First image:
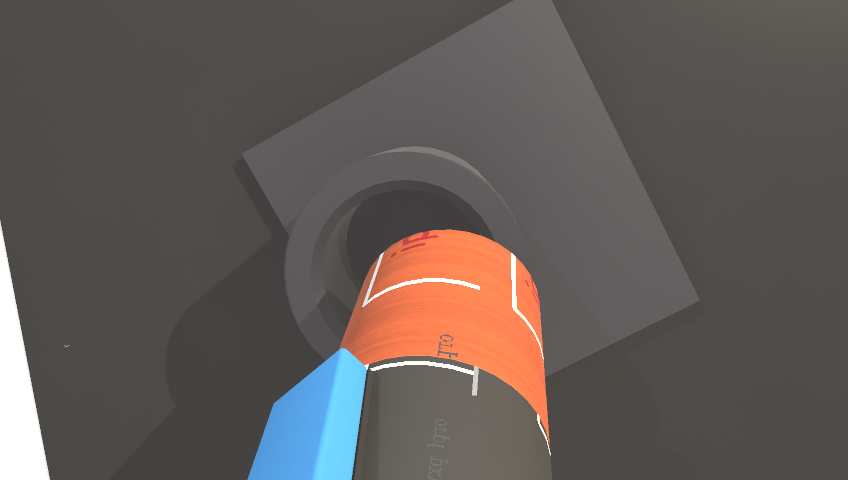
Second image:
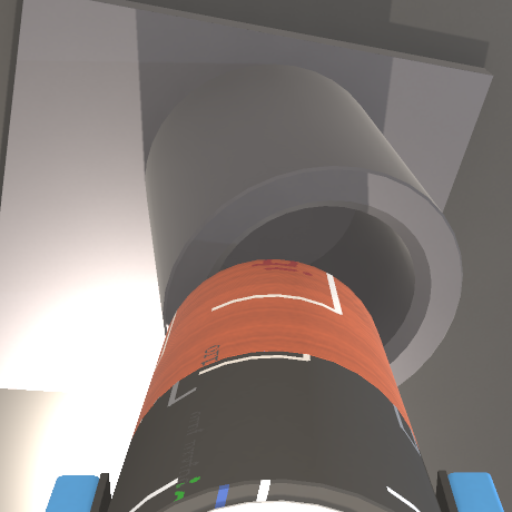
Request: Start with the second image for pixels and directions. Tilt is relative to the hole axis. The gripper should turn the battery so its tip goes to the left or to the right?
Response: So the tip goes to the left.

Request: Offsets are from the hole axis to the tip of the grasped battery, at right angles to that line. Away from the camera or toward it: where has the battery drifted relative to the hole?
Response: Away from it

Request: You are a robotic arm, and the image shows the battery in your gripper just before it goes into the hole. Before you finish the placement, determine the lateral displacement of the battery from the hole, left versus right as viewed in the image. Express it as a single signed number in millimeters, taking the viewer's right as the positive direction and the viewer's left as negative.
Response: -9.5 mm

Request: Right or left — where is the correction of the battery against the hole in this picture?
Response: Right

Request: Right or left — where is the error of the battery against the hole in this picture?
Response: Left

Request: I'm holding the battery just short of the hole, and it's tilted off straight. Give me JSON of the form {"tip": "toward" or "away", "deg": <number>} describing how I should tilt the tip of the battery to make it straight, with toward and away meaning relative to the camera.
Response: {"tip": "toward", "deg": 19}
